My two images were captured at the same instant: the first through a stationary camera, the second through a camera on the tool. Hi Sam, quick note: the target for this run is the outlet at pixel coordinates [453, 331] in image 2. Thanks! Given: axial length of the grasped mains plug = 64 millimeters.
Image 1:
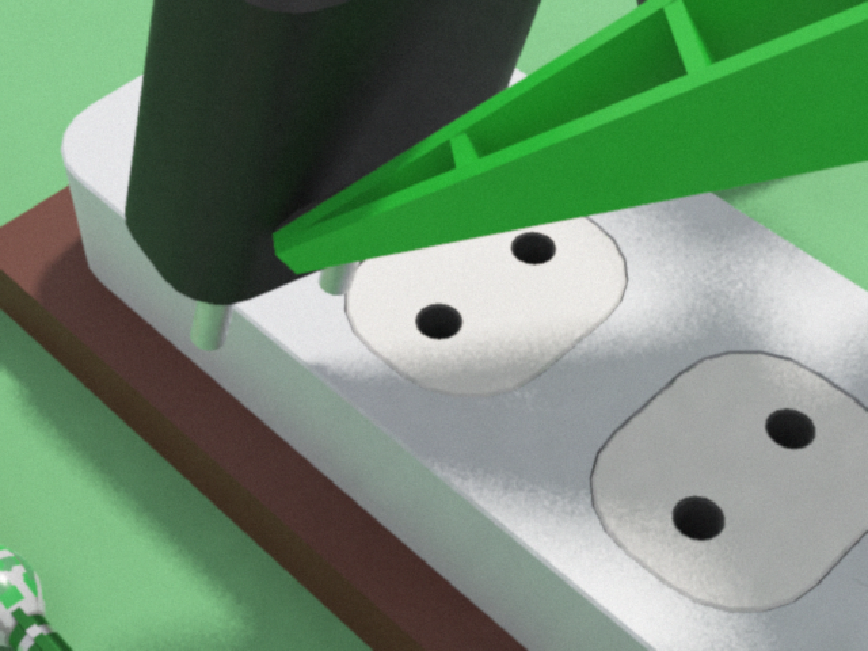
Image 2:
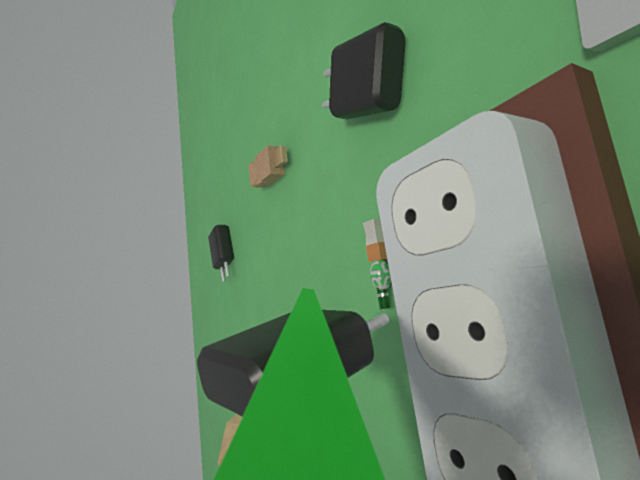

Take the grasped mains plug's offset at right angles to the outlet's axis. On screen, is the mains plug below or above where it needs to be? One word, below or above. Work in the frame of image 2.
above

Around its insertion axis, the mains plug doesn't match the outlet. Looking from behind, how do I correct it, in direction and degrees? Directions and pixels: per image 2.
Counter-clockwise by 8°

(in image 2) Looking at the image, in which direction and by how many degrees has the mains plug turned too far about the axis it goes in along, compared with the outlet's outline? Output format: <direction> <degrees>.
clockwise 8

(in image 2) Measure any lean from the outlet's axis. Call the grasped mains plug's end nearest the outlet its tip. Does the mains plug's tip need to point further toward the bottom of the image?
Yes

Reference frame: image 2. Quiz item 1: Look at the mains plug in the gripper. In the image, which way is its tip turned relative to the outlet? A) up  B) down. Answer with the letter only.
A

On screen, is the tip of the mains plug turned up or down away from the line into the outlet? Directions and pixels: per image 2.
up

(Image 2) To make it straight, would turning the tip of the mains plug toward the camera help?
Yes

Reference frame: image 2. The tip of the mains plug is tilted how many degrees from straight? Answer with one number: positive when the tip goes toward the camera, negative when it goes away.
-7°

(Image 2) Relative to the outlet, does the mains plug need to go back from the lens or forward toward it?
Forward toward the lens, 29.6 mm.

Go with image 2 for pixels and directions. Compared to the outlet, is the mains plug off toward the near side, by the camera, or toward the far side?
Toward the far side, 29.6 mm.

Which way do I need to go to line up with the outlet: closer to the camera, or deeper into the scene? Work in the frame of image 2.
Closer to the camera.

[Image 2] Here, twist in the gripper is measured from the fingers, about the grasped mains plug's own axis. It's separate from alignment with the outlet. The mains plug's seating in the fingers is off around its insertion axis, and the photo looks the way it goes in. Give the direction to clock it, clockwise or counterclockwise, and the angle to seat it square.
clockwise, 28°

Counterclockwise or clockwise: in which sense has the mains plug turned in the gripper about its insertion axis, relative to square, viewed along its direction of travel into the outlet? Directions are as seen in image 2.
Counterclockwise

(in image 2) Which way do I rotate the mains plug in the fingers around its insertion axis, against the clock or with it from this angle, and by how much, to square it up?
With the clock, 28°
